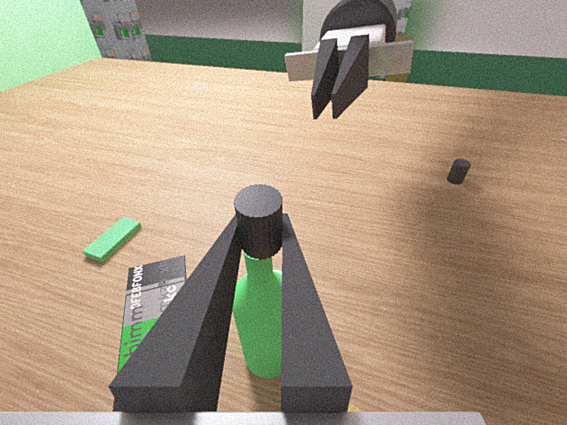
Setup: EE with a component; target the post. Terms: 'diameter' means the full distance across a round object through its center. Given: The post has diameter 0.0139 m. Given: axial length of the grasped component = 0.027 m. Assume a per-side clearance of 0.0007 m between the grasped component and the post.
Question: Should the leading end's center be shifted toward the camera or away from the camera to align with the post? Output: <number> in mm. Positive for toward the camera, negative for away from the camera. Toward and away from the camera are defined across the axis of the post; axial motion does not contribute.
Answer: -4.3

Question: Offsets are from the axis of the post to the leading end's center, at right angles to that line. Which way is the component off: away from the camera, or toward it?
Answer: toward

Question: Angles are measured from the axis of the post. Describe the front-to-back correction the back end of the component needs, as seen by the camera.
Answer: Leaning away from the camera

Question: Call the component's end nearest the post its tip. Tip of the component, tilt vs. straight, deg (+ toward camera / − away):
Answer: -4°

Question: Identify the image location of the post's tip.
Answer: [257, 249]

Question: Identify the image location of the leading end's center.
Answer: [261, 242]

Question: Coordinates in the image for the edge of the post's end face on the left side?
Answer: [243, 250]

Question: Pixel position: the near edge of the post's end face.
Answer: [258, 260]

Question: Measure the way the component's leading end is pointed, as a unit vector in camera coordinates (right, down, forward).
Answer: [0.00, 0.70, 0.71]

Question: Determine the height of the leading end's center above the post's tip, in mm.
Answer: 9.3

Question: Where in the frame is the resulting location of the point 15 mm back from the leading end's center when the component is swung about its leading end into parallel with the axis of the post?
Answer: [259, 218]

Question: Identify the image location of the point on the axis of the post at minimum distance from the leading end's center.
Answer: [255, 236]

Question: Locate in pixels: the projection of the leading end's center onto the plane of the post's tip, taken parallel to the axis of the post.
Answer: [263, 255]
